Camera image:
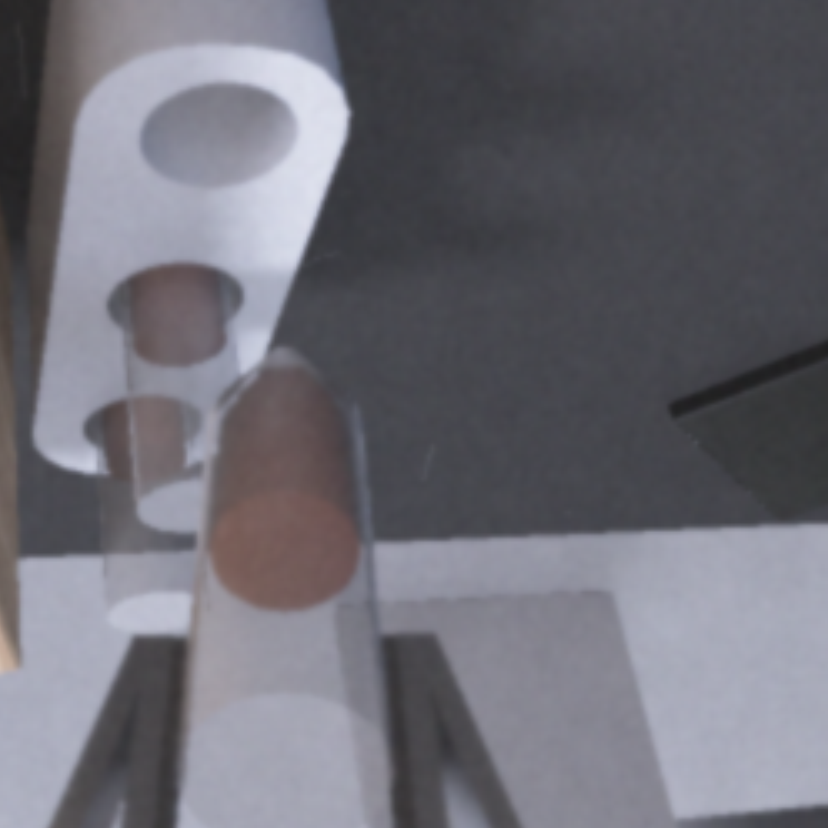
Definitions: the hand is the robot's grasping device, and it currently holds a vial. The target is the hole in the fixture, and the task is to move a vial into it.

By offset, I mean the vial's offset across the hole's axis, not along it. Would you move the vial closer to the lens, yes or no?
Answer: No

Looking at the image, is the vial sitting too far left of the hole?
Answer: No

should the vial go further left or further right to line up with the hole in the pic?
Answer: further left

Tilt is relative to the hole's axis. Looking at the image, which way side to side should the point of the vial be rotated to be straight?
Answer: Left

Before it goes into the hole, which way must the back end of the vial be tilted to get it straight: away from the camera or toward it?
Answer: The back end must be tilted 29° away from the camera.

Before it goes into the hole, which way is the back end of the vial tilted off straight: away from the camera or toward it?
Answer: The back end is tilted 29° toward the camera.

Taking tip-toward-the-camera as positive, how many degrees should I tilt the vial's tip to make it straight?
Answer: 29 degrees
